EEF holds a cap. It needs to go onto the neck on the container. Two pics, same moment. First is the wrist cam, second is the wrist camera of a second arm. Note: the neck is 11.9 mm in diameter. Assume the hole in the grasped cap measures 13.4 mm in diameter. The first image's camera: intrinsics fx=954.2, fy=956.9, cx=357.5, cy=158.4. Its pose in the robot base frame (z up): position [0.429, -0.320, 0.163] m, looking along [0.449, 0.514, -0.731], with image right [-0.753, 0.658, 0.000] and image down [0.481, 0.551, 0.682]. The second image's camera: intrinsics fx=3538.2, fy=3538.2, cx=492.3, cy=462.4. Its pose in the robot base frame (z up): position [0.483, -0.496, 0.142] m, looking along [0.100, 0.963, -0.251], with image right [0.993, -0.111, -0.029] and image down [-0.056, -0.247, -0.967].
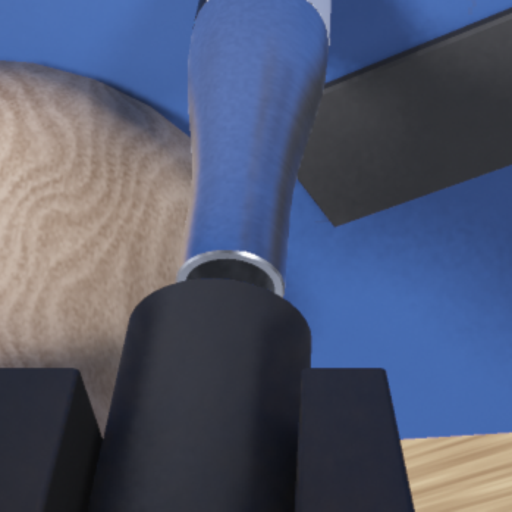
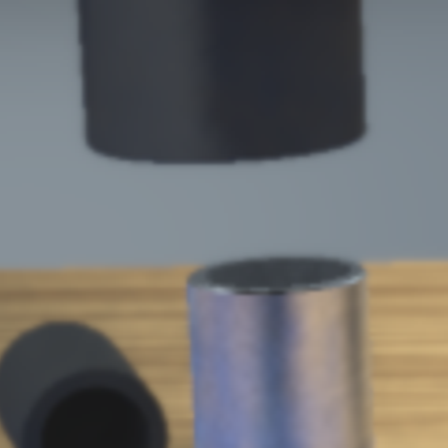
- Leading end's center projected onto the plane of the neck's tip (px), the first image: (229, 263)
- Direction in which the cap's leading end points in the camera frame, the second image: [0.03, 0.97, 0.25]

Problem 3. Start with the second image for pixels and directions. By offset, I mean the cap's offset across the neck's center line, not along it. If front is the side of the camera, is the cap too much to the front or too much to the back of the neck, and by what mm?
Too much to the front, 3.0 mm.
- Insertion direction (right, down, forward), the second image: [0.03, 0.97, 0.25]
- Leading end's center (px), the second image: (226, 141)
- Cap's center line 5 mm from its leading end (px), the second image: (222, 63)
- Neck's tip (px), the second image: (277, 272)
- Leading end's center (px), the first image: (220, 335)
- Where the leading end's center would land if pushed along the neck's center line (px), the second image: (233, 283)
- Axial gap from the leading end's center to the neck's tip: 9.3 mm
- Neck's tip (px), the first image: (230, 288)
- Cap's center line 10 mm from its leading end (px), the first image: (209, 424)
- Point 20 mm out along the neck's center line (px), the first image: (209, 455)

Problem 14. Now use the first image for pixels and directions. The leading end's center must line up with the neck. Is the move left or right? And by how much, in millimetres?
Right, 0.4 mm
